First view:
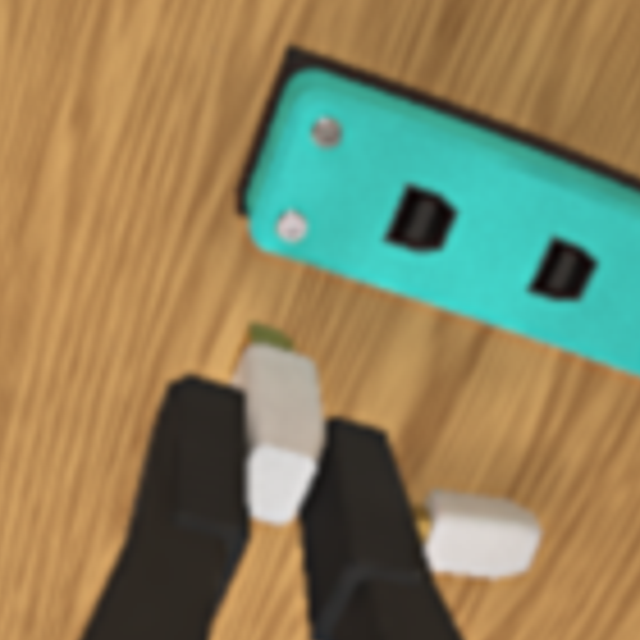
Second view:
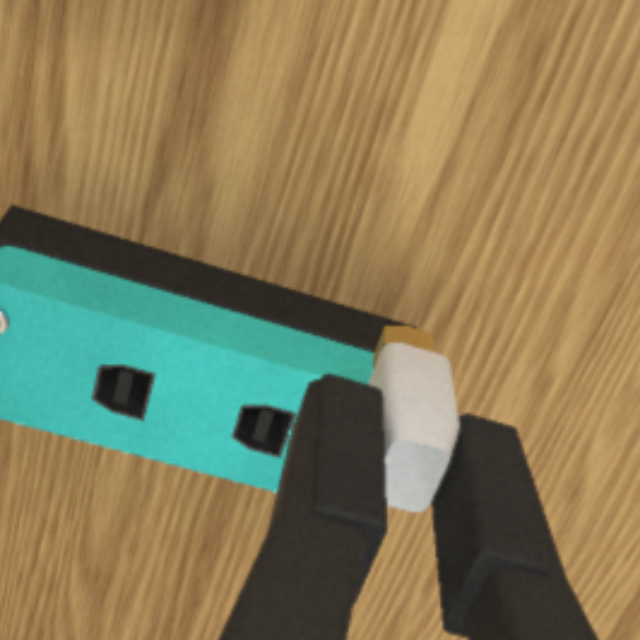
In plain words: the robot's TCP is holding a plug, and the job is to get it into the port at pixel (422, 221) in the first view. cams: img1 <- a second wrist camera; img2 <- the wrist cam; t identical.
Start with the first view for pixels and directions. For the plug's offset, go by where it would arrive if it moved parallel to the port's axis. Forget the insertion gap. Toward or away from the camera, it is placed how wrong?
Too far away from the camera

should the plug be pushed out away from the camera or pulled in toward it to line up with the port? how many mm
pulled in toward the camera, 11 mm

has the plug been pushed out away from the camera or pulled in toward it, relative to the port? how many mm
pushed out away from the camera, 11 mm

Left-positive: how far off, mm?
27 mm

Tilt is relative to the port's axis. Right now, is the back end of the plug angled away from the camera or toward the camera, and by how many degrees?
Away from the camera, 2 degrees

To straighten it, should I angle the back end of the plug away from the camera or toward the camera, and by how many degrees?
Toward the camera, 2 degrees

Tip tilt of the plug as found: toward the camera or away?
As found, the tip is tilted 2° toward the camera.
